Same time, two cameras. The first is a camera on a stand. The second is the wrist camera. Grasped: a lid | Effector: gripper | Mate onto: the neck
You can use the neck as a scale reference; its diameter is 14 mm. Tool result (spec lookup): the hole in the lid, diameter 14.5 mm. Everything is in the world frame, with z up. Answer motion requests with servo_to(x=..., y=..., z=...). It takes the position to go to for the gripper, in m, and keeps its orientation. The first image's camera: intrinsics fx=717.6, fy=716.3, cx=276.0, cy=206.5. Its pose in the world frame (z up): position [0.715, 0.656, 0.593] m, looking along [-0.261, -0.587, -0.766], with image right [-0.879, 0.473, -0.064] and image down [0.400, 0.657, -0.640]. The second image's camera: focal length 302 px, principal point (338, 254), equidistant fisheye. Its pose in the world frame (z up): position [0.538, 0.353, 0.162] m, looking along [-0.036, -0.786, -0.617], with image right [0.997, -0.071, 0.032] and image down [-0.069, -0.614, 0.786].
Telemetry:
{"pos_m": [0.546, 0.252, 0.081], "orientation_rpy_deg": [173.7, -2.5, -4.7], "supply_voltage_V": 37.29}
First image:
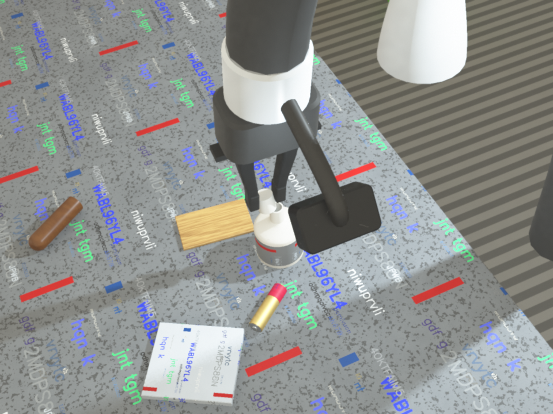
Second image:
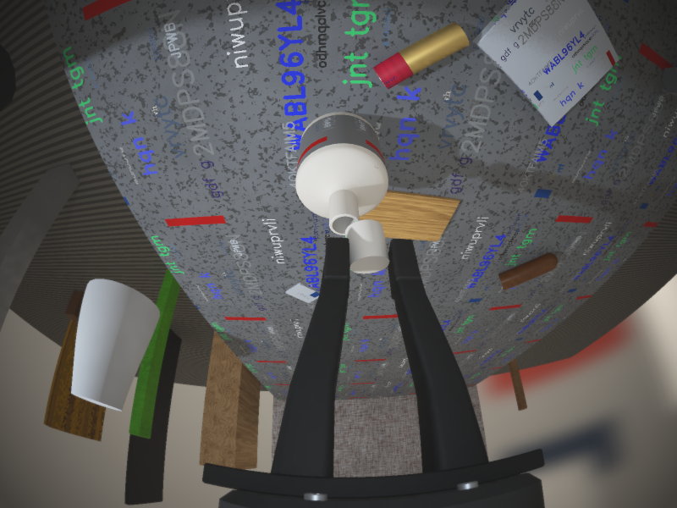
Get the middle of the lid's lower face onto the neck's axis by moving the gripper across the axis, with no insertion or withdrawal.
servo_to(x=0.537, y=0.253, z=0.081)
